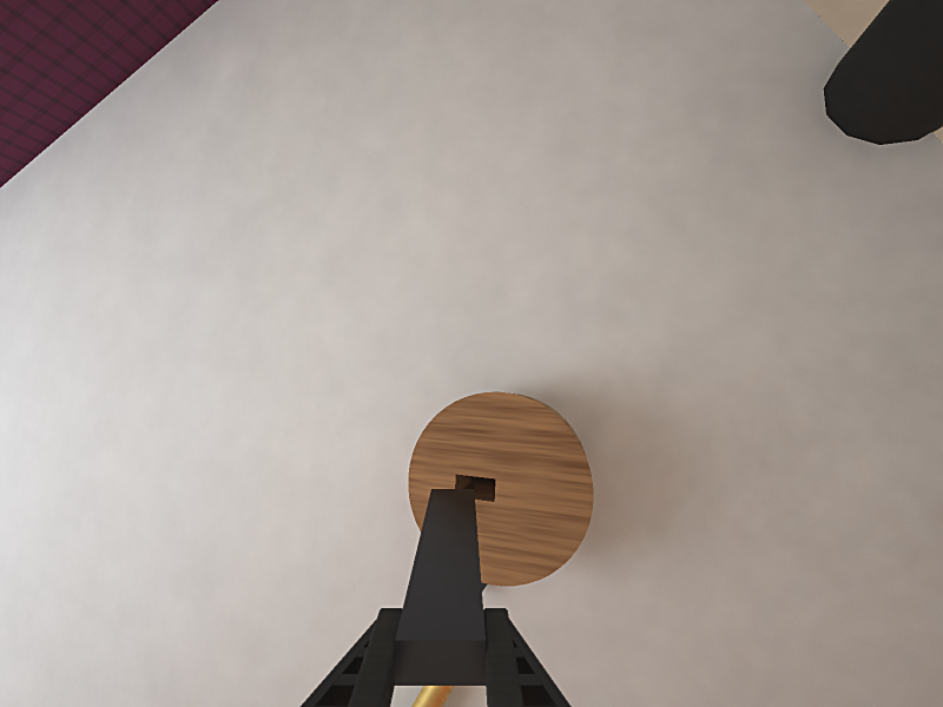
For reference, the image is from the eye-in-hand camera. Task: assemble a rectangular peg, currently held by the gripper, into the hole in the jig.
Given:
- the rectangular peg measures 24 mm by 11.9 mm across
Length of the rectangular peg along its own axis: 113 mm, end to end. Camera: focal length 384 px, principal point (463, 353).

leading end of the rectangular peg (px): (452, 499)
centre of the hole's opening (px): (474, 487)
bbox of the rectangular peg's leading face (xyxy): [431, 489, 474, 510]
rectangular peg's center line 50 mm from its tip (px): (449, 544)
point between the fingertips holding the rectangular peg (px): (443, 624)
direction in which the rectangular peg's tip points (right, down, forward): [0.00, 0.00, 1.00]
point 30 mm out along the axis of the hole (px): (462, 499)
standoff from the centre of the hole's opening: 33.0 mm
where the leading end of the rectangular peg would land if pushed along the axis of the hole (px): (467, 487)
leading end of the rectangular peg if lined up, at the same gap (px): (461, 501)
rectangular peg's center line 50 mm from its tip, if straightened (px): (419, 528)
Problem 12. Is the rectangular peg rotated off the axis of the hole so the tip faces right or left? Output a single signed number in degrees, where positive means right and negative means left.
-15
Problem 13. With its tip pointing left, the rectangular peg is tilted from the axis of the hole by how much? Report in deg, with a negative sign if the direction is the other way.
15
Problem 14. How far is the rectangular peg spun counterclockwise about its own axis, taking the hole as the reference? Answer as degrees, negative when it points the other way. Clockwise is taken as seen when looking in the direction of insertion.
2
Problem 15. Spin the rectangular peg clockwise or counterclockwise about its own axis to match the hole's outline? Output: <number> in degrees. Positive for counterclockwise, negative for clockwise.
-2
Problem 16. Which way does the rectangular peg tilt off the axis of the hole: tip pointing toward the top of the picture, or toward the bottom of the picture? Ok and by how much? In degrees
up, 7 deg
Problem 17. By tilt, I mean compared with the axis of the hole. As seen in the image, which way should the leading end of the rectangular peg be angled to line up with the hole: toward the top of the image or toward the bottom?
bottom
